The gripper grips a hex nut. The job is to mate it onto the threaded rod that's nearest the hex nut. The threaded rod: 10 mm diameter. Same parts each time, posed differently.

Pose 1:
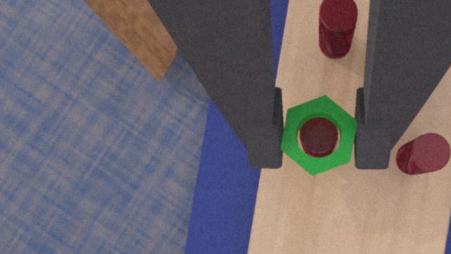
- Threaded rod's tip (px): (318, 133)
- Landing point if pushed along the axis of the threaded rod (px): (318, 139)

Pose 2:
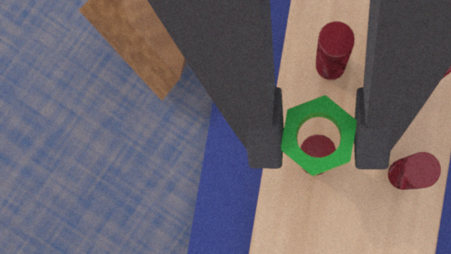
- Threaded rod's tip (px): (318, 152)
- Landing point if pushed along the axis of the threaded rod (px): (317, 143)

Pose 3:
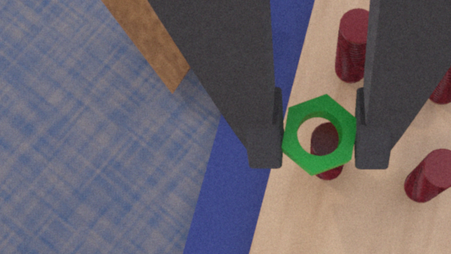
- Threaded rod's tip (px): (330, 140)
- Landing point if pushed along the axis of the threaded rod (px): (317, 140)

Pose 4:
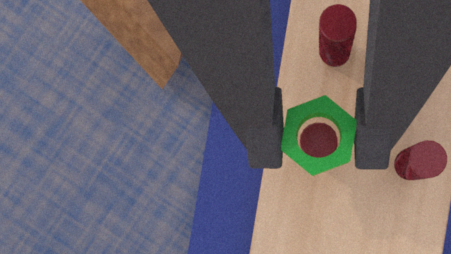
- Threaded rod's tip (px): (318, 141)
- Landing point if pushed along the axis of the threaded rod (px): (318, 141)

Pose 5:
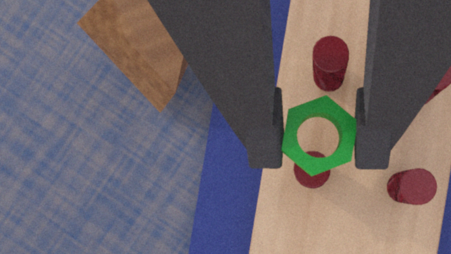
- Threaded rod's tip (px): (312, 169)
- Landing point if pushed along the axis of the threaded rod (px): (317, 142)

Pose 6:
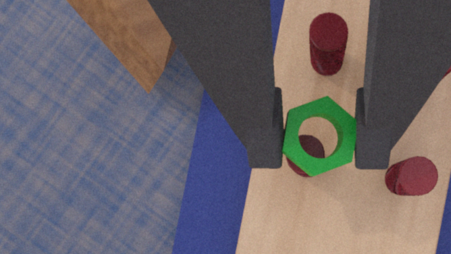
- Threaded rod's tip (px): (305, 154)
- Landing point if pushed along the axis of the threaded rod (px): (316, 139)

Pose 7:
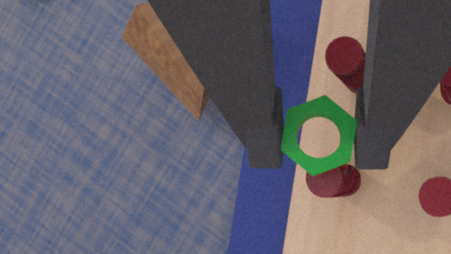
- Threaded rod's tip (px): (324, 178)
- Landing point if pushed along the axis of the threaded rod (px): (322, 140)
